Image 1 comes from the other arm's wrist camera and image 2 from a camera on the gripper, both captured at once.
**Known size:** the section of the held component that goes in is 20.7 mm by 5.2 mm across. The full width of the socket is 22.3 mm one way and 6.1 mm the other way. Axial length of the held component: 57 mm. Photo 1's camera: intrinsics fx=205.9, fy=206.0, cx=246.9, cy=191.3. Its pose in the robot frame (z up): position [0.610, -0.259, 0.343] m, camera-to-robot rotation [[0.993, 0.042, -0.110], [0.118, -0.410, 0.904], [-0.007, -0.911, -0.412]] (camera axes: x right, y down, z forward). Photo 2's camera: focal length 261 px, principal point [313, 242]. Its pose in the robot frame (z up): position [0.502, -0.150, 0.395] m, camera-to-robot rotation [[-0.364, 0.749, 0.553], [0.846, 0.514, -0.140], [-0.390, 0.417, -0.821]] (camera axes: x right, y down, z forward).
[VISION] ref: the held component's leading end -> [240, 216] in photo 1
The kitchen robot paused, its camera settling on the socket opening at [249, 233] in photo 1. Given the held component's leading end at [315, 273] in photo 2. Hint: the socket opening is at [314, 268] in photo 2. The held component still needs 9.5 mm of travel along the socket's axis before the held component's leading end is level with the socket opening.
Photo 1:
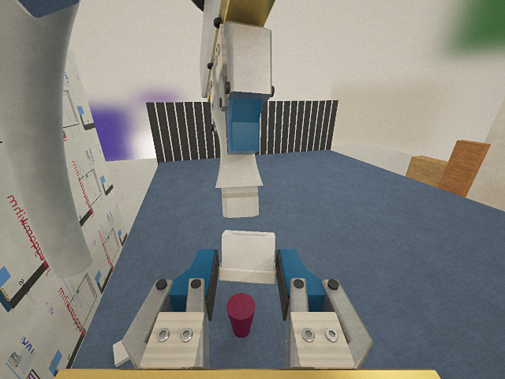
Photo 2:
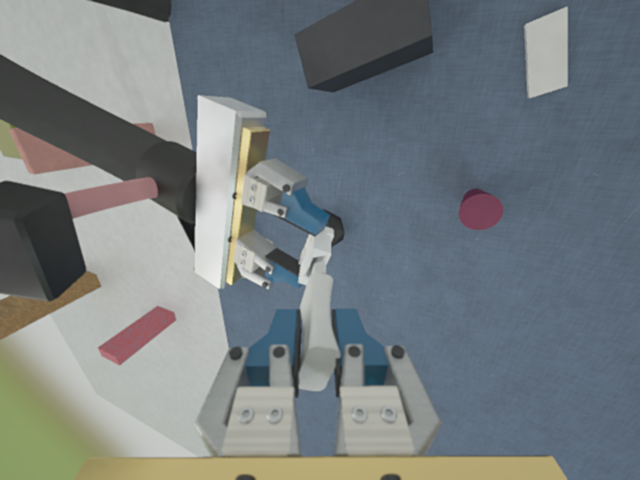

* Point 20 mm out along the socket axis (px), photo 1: [250, 198]
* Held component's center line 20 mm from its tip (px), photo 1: [239, 180]
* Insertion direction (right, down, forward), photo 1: [-0.04, 1.00, 0.06]
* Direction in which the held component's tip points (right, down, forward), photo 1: [0.05, 1.00, 0.02]
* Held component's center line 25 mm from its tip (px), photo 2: [316, 306]
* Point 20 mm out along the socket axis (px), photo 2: [312, 293]
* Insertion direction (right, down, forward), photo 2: [0.06, -0.58, 0.82]
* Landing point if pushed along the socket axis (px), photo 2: [316, 262]
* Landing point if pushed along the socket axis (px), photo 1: [240, 233]

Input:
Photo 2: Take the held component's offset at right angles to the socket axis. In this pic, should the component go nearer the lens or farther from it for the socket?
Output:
Farther

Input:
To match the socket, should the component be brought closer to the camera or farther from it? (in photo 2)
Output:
Farther

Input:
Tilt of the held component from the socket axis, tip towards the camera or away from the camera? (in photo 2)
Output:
Away

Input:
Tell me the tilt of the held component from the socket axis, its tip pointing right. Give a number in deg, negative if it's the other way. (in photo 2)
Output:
-2.9

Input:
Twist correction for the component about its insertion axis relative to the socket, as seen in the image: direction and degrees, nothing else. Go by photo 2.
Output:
clockwise 5.0°

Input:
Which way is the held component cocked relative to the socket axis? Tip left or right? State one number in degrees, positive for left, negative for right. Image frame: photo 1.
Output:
-5.0

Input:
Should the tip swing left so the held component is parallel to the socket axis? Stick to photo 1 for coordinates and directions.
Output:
Yes
